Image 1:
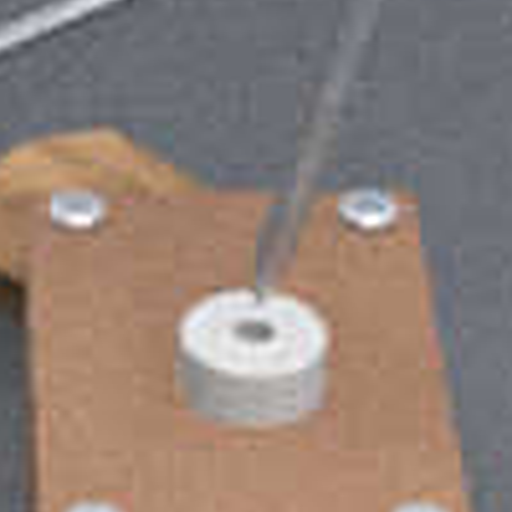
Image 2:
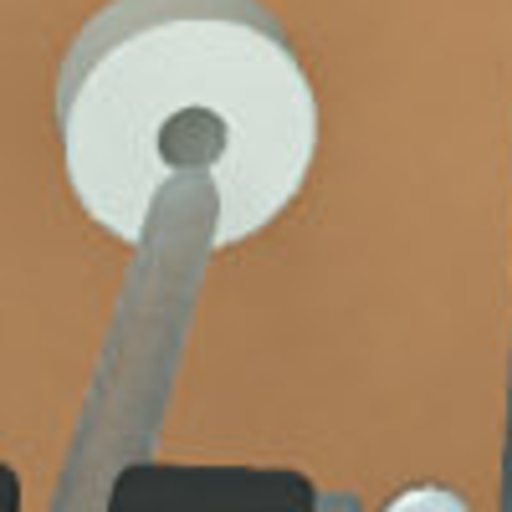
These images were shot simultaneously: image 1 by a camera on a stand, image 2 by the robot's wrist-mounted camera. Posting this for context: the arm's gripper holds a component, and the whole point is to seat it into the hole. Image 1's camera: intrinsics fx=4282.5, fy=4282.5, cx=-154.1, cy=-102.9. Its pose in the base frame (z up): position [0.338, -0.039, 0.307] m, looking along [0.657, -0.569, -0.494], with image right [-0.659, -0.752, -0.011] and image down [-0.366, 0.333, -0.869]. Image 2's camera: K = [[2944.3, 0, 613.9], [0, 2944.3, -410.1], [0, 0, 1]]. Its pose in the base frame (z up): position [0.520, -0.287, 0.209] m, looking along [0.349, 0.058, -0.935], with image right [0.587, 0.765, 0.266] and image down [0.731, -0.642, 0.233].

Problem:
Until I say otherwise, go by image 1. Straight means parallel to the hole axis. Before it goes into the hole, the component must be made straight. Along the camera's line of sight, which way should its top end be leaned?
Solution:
Toward the camera
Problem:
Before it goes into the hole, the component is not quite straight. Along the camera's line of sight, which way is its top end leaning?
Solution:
Away from the camera
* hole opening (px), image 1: [253, 331]
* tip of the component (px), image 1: [254, 306]
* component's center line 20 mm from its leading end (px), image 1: [310, 153]
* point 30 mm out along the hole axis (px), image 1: [264, 94]
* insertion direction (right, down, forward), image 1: [0.01, 0.87, 0.49]
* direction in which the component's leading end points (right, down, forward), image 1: [-0.25, 0.84, 0.48]
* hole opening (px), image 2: [192, 139]
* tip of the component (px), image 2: [199, 161]
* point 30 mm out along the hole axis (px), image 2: [268, 371]
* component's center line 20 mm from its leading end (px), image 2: [153, 314]
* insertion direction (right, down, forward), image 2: [-0.27, -0.23, 0.94]
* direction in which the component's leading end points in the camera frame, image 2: [-0.01, -0.23, 0.97]
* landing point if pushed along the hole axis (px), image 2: [192, 139]
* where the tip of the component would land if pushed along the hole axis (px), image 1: [253, 331]
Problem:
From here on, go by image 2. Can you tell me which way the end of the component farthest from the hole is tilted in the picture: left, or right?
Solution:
Left
